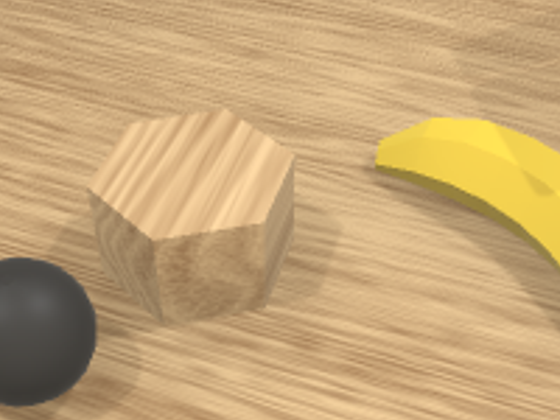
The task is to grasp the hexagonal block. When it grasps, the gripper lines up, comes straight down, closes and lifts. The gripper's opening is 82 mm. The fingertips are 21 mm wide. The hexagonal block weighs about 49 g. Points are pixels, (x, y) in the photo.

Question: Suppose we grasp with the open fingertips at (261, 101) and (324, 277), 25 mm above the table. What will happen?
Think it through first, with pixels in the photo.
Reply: Way in: clear.
The fingers overlap it by 10 mm from their tips.
They meet a corner or a slope.
That's too steep for friction to hold.
Answer: It slips out as the fingers close.
